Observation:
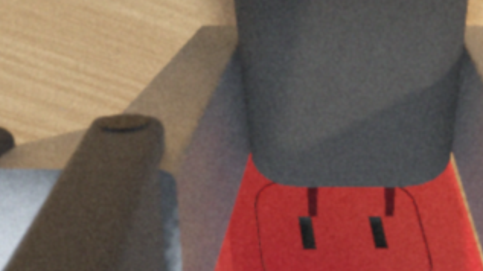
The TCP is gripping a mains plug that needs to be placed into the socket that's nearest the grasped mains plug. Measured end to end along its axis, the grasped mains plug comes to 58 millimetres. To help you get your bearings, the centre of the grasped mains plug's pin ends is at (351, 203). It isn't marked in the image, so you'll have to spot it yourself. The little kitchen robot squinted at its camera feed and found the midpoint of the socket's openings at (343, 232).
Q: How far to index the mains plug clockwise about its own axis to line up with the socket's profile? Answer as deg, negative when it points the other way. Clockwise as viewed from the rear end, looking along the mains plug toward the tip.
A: -9.2
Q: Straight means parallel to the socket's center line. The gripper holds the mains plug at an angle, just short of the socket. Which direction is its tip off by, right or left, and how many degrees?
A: Right, 10.1 degrees
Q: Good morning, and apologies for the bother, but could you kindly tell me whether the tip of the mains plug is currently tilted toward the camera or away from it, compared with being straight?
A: Away
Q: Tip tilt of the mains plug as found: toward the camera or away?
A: As found, the tip is tilted 5.2° away from the camera.
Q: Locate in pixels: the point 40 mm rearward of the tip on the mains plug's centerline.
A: (351, 25)
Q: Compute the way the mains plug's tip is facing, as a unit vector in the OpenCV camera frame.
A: [0.00, 0.69, 0.72]
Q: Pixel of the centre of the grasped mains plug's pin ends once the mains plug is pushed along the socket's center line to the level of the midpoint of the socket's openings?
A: (342, 231)
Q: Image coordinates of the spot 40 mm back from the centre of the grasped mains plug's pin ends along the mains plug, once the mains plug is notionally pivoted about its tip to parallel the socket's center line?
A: (405, 20)
